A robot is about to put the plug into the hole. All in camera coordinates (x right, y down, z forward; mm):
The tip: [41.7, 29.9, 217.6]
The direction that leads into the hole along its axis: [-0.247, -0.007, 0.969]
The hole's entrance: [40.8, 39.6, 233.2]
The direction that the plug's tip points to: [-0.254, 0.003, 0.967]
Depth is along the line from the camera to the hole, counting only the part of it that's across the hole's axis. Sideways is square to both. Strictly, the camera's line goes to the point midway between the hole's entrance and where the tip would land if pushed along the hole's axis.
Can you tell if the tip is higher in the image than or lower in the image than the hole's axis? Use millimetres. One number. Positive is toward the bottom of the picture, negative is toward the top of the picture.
-8.0
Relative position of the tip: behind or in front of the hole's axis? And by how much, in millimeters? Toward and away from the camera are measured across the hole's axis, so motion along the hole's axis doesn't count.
6.3 mm in front
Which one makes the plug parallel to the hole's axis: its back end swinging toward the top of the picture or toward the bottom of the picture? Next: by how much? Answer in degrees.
1 degree down
